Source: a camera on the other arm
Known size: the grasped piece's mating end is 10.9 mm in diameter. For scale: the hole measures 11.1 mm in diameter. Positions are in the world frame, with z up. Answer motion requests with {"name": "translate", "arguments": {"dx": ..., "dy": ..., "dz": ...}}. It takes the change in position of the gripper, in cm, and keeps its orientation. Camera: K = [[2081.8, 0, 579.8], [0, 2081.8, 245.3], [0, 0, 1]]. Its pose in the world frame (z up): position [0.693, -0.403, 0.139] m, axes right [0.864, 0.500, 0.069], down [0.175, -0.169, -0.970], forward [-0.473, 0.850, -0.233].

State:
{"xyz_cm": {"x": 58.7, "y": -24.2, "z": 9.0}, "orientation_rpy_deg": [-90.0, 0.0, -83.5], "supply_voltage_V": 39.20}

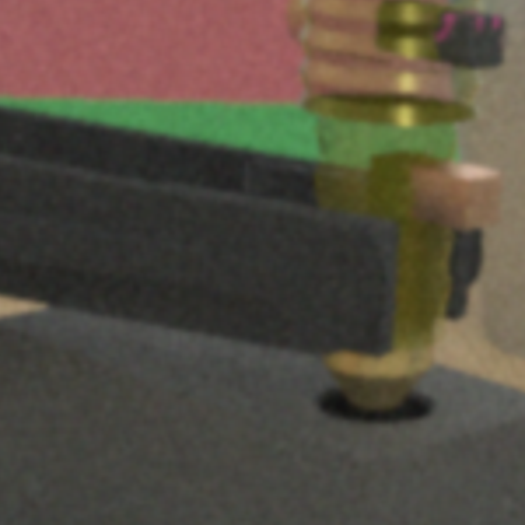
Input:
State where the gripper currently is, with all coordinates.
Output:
{"x": 58.7, "y": -24.2, "z": 9.0}

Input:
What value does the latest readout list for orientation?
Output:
[-90.0, 0.0, -83.5]
